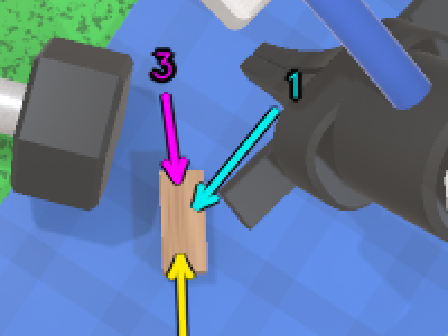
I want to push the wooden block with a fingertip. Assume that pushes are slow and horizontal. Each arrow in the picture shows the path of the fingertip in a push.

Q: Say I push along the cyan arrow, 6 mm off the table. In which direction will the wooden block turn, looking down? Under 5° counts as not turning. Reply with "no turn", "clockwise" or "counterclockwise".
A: counterclockwise
